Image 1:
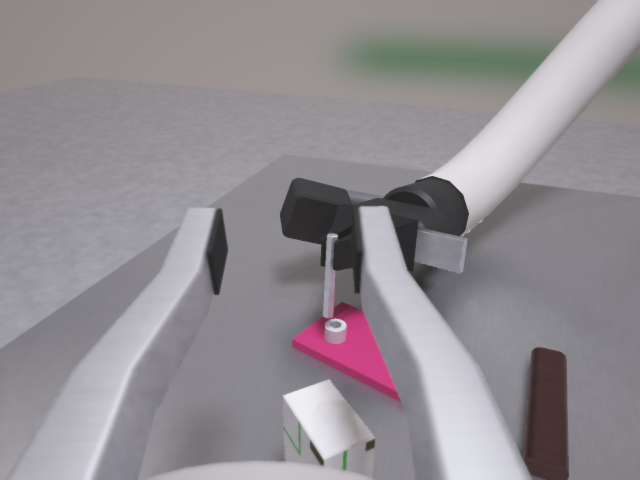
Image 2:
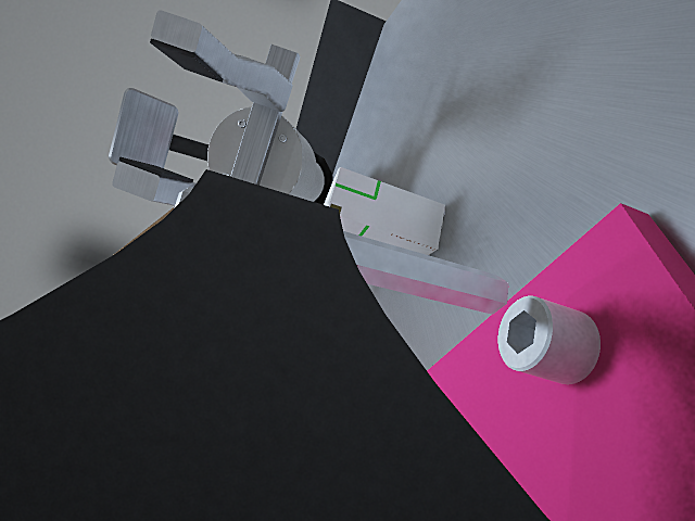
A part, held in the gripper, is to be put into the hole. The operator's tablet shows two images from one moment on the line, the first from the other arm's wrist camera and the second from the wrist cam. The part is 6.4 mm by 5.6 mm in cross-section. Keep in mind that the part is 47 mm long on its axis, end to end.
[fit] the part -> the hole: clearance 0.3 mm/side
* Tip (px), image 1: [328, 316]
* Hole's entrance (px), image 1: [335, 324]
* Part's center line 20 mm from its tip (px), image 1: [330, 282]
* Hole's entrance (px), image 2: [520, 331]
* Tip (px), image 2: [496, 294]
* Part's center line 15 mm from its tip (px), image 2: [414, 273]
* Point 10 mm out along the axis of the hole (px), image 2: [465, 314]
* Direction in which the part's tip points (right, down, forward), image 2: [0.93, 0.24, 0.29]
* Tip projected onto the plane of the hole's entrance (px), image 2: [529, 305]
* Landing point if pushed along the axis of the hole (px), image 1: [327, 325]
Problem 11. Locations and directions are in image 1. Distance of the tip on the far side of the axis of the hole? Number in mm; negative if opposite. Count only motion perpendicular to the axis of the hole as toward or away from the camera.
-0.7
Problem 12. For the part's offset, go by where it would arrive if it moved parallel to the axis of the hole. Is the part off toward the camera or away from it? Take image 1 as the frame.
toward
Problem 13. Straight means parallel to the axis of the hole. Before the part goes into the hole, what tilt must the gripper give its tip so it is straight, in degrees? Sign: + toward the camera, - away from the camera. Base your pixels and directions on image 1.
-9°
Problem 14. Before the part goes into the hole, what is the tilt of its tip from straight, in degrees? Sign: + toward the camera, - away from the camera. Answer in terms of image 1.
+9°
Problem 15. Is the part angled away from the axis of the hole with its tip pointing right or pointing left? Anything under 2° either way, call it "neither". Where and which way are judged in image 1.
neither
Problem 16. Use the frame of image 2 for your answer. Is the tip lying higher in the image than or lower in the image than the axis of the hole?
Higher
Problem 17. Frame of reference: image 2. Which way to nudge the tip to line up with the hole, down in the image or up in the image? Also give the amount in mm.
4.4 mm down
